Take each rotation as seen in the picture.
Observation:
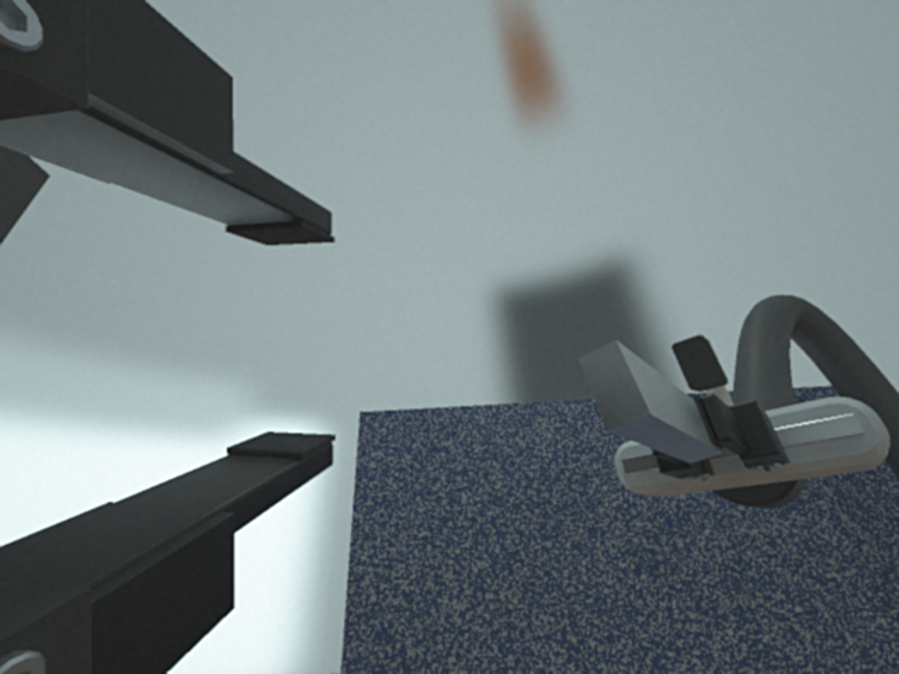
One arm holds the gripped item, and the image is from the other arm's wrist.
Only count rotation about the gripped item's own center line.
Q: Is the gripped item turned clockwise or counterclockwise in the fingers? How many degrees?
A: counterclockwise, 7°
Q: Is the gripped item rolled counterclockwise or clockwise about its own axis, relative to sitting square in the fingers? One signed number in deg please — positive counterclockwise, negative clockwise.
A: +7
